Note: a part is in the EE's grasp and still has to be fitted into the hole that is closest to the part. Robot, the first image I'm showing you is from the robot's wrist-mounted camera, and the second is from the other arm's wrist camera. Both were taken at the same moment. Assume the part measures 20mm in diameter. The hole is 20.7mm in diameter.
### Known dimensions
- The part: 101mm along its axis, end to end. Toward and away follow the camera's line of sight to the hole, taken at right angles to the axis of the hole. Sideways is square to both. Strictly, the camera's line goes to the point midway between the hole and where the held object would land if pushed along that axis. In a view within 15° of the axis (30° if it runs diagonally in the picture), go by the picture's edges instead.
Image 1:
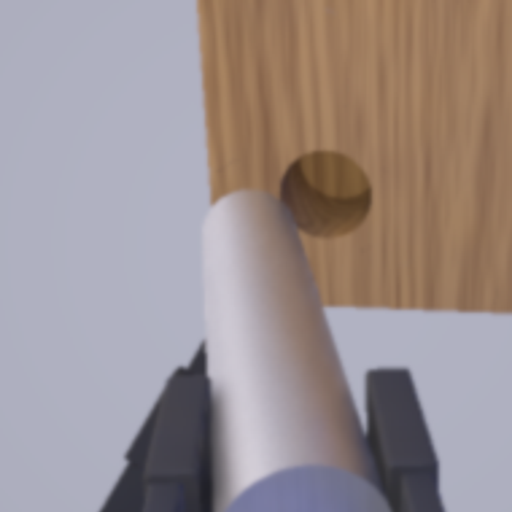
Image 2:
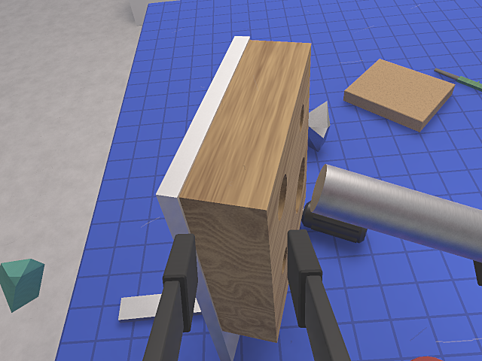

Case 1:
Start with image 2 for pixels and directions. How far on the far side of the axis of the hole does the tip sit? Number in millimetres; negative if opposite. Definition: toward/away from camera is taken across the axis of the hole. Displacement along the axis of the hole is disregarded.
-13
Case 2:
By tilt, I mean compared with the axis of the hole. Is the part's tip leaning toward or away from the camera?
It's leaning toward the camera.
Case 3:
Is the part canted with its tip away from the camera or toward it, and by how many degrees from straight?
Tip toward the camera, 12.8°
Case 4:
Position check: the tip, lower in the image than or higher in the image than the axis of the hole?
Higher
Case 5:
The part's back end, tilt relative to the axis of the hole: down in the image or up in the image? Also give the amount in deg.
8.8 degrees down
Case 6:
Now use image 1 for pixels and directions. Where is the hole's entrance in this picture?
[325, 195]
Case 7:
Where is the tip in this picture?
[249, 235]
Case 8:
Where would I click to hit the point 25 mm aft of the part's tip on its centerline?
[257, 280]
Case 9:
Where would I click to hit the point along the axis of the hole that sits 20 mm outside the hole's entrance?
[312, 227]
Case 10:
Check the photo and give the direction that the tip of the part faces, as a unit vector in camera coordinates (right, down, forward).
[-0.11, -0.34, 0.93]
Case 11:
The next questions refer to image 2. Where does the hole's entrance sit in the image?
[282, 197]
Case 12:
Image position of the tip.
[318, 188]
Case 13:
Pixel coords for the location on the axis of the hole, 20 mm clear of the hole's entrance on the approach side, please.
[328, 203]
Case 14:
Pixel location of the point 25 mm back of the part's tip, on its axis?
[378, 205]
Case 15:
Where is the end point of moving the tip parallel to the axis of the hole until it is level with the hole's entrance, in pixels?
[280, 183]
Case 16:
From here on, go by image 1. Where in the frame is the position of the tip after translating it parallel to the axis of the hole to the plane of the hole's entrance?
[263, 210]
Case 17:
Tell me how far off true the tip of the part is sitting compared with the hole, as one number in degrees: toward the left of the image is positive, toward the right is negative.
13.3°
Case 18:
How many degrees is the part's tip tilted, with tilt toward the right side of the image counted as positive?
-13.3°
